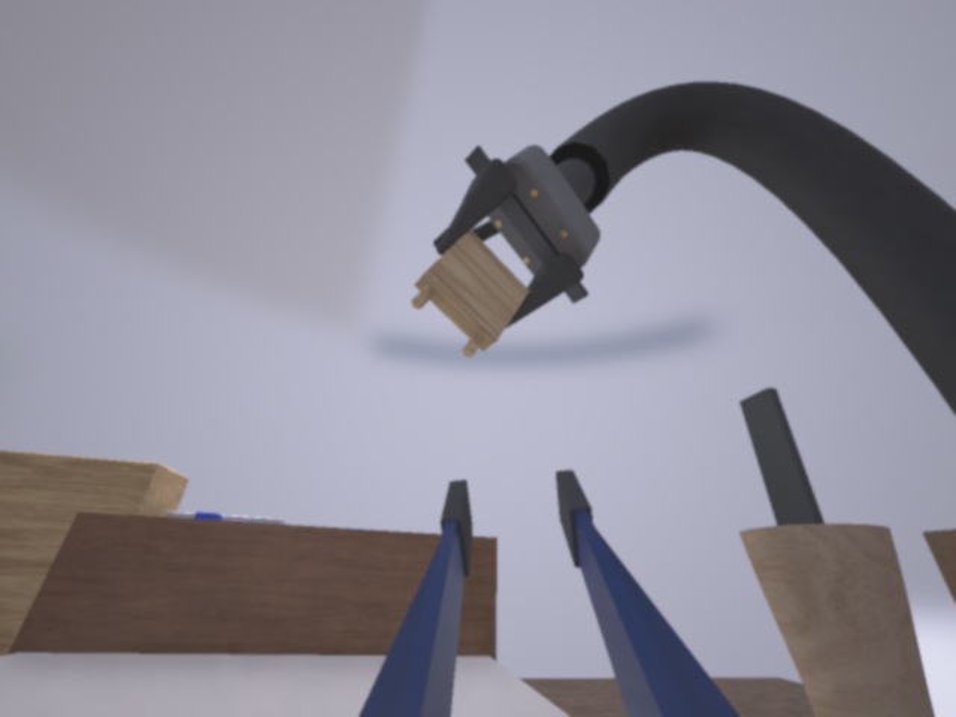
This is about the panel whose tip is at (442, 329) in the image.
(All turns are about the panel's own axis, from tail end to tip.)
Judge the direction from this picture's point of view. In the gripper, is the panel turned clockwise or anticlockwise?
anticlockwise

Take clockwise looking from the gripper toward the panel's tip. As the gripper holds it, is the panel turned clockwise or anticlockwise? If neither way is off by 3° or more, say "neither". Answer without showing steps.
clockwise

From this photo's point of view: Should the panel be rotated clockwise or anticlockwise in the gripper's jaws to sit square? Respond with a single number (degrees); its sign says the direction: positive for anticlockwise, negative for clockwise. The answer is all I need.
-5
